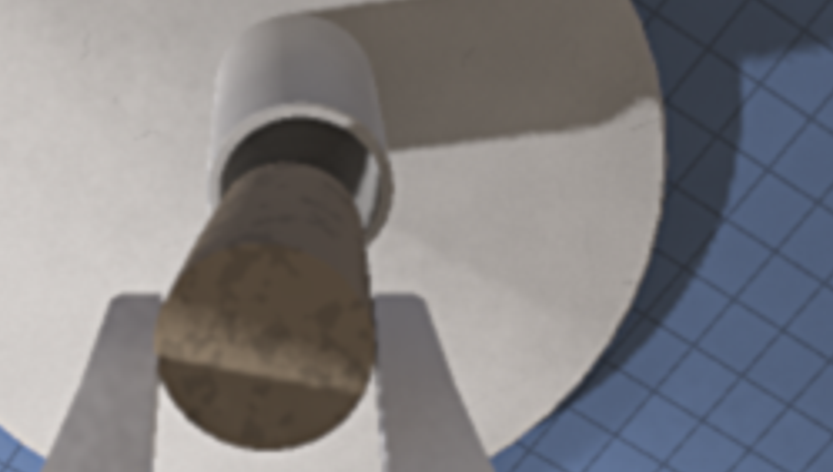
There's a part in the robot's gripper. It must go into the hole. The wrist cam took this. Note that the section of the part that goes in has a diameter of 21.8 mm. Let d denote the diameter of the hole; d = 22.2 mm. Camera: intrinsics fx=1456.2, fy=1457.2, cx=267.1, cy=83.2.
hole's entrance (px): (300, 191)
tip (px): (288, 235)
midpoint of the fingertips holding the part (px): (267, 306)
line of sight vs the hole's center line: 24°
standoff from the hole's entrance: 12 mm
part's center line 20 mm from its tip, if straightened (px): (290, 312)
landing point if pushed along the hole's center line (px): (287, 197)
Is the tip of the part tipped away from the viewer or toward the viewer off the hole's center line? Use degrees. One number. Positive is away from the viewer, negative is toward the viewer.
8
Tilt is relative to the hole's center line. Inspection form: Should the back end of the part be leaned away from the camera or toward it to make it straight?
The back end should be leaned 8° away from the camera.
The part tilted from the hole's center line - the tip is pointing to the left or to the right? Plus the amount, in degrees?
right, 4°
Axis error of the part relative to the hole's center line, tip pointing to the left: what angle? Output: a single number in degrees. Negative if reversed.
-4
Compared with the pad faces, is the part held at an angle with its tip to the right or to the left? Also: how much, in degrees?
right, 5°
